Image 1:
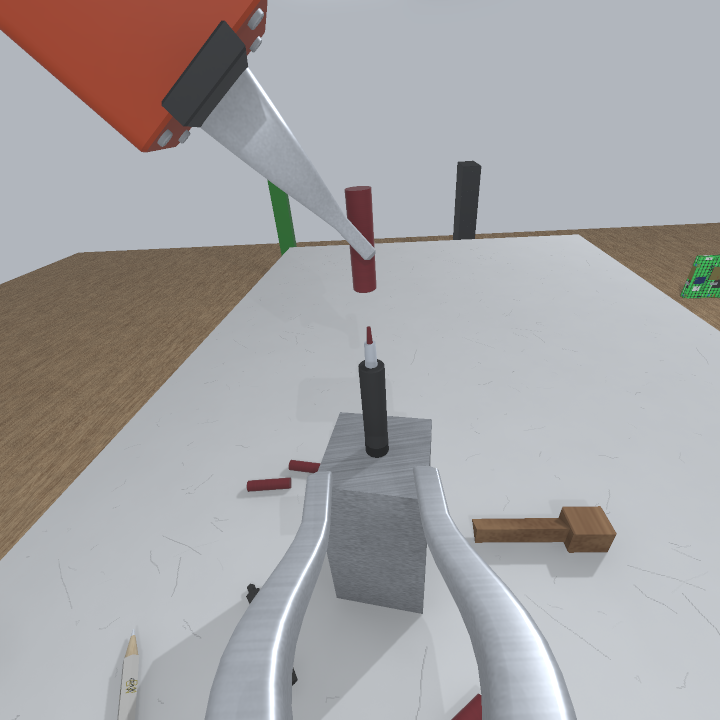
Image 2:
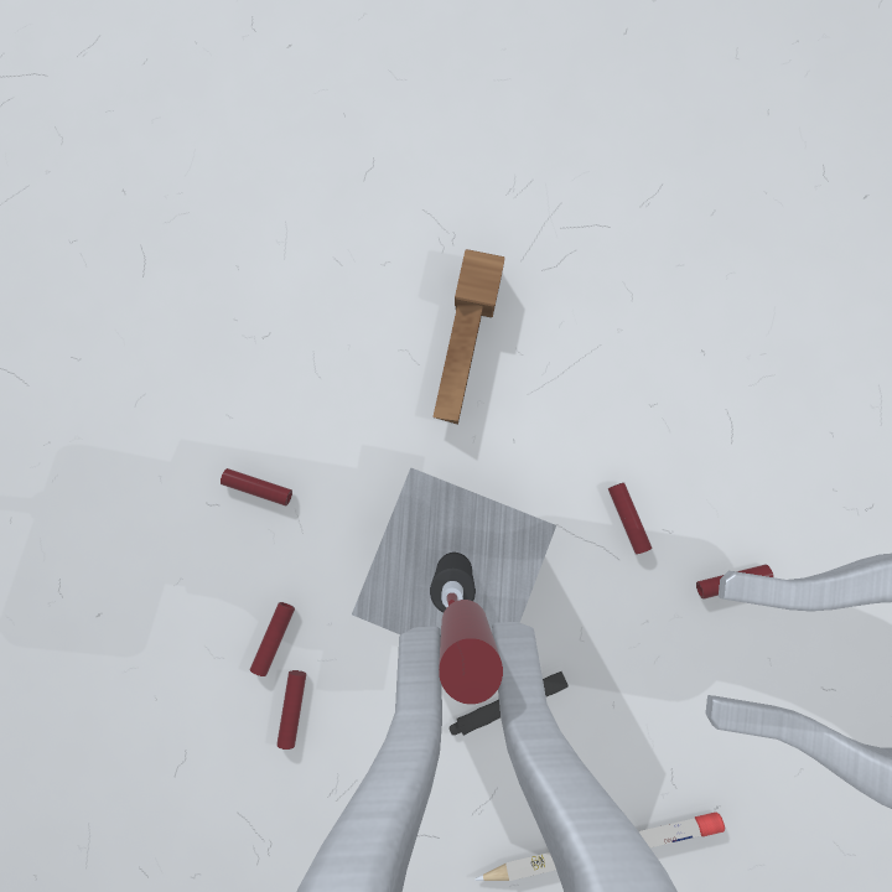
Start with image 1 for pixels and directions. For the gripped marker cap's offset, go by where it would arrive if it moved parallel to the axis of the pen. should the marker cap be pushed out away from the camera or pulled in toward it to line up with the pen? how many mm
pushed out away from the camera, 3.2 mm
